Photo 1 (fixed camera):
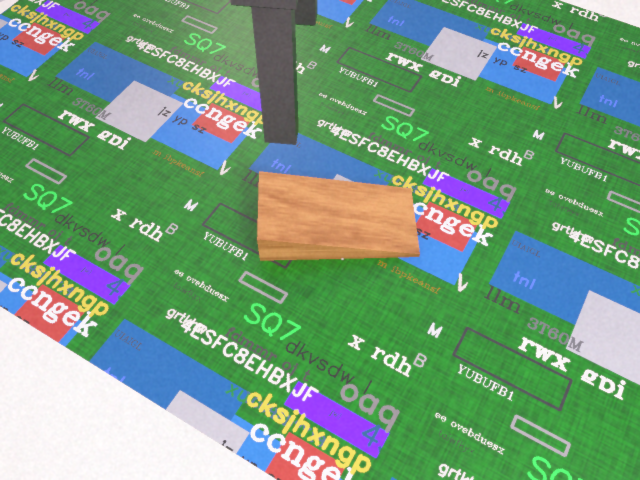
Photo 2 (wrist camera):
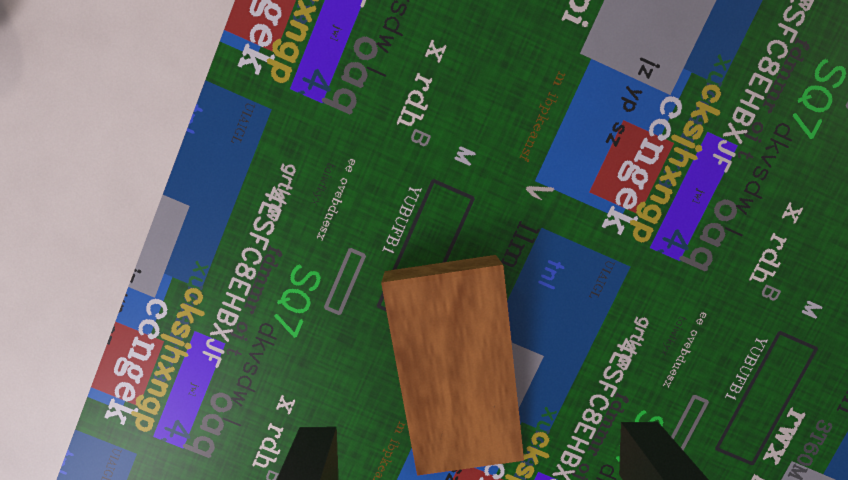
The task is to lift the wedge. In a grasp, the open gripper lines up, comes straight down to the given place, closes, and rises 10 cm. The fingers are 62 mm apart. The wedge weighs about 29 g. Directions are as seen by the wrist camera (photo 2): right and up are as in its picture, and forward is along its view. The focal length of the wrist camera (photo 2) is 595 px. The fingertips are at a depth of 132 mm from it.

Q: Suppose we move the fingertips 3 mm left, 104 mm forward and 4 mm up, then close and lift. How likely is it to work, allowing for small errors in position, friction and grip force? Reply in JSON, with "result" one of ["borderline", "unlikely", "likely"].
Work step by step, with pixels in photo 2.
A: Open fingertips: (368, 348) and (524, 345)
Their height above the table: 7 mm
Way in: clear.
The fingers overlap it by 9 mm from their tips.
Width at the pads: 46 mm
Once gripped, the pads press on it about 5° from head-on.
Weight: about 29 g
Center of mass: (452, 346), 1 mm horizontally from the middle of where it's gripped
The pads can hold that.
Answer: {"result": "likely"}

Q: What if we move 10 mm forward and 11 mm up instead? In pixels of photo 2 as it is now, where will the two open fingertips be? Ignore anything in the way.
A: (344, 387) and (603, 383)

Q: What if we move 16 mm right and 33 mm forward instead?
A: (414, 407) and (637, 404)

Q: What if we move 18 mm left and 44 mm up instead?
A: (257, 248) and (535, 244)
